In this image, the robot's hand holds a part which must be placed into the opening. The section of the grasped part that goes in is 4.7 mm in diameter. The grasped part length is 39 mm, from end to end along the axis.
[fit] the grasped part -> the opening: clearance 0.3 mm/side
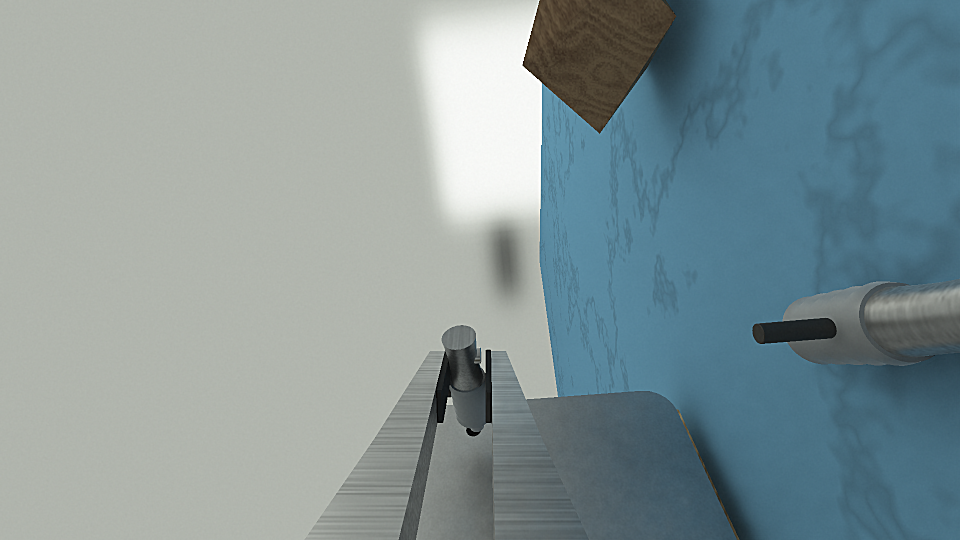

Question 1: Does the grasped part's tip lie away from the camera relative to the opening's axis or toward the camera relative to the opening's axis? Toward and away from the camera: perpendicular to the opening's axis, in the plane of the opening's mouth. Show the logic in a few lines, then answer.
Tip at (477, 426), opening at (473, 429)
Gap along the axis ≈ 9.1 mm
Pushed straight in, it lands at (480, 442)
Its miss has a component of 14.4 px toward the camera
Scale that way ≈ 2.59 px/mm
Offset = 14.4 / 2.59 = 5.6 mm
Answer: Toward

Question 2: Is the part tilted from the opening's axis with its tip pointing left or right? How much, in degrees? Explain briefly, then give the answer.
Tip at (477, 426)
30 mm back along its center line: (463, 361)
If it were straight, that would be at (463, 361)
The difference has a component of 0.0 px left
At about 3.52 px/mm, that's 0.0 / 3.52 = 0.0 mm
Its rear end leans asin(0.0 / 30) = 0° that way
Answer: 0 deg

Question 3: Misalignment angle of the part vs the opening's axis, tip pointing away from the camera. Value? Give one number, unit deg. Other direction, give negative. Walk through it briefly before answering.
If it were straight, the part would be seen about 36° from end-on
It's seen about 36° from end-on
Its rear end leans 36 - 36 = 0°
Answer: 0

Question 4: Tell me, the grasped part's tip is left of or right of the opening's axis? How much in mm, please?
Right, 1.4 mm
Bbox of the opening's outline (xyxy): [466, 422, 481, 436]
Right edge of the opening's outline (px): (481, 427)
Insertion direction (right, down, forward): [0.11, 0.83, 0.54]
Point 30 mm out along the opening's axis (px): (460, 370)
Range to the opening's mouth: 15.3 cm
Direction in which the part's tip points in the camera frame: [0.11, 0.83, 0.54]
